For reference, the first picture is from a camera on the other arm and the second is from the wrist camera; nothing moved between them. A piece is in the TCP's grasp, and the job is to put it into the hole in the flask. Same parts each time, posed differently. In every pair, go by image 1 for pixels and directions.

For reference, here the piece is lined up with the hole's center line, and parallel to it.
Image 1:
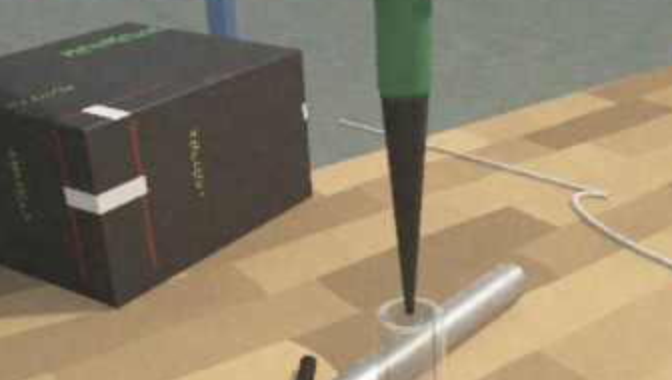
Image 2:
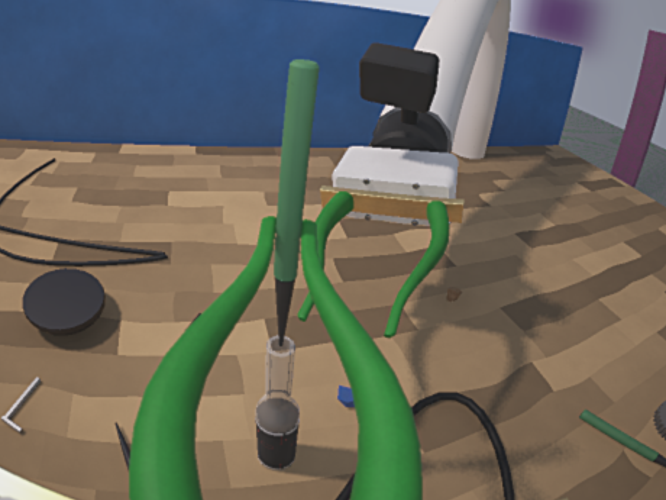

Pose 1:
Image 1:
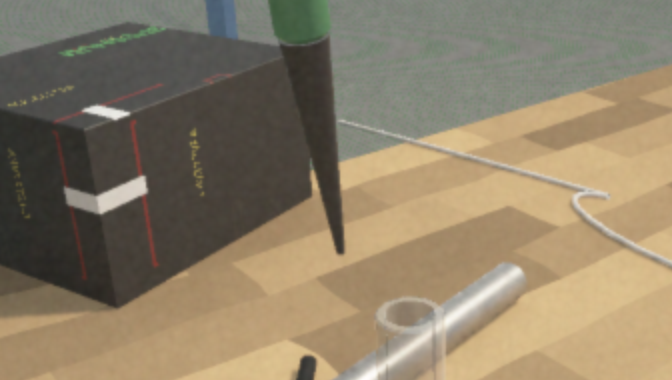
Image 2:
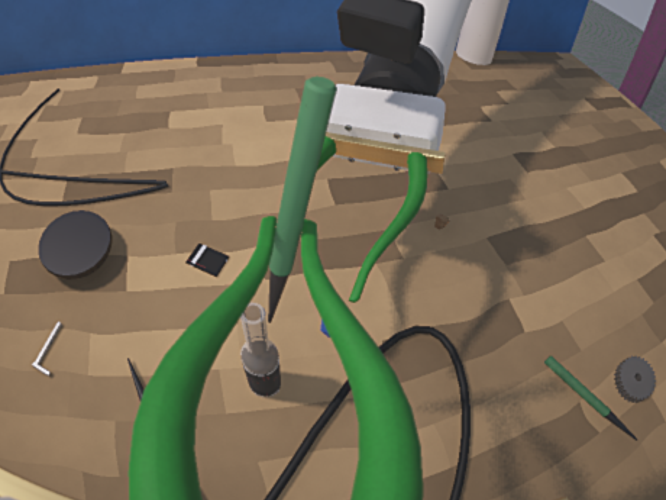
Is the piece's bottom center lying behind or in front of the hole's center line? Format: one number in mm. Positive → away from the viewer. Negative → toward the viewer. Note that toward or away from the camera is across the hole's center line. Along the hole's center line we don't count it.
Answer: +4.8
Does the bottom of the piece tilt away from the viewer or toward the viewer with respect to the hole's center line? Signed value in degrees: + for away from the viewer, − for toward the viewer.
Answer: +7
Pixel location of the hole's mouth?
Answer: (409, 313)
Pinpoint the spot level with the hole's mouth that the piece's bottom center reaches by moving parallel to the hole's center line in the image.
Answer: (343, 302)
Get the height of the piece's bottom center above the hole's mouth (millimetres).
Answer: 10.4

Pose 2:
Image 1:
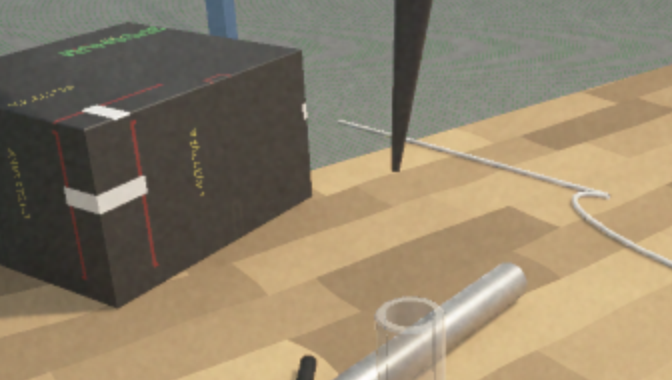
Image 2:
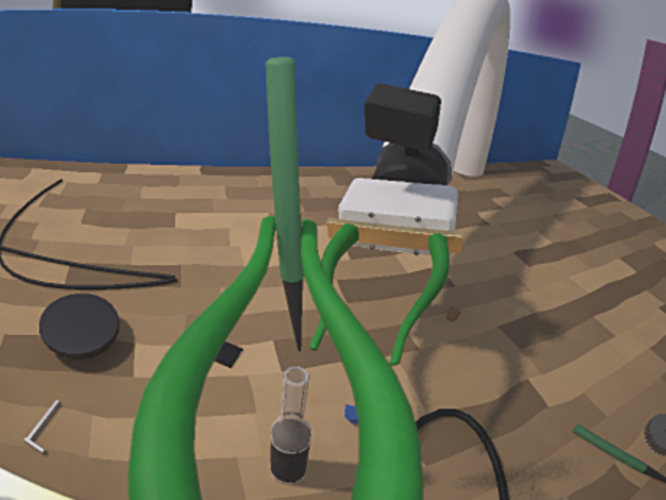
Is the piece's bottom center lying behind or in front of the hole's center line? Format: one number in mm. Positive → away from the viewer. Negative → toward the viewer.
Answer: +4.4
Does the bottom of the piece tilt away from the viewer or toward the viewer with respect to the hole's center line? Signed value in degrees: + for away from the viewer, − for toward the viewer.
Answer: -2
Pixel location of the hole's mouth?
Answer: (409, 313)
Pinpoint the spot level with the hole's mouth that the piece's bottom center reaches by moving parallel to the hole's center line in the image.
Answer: (398, 301)
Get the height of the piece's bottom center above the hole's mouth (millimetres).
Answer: 25.9
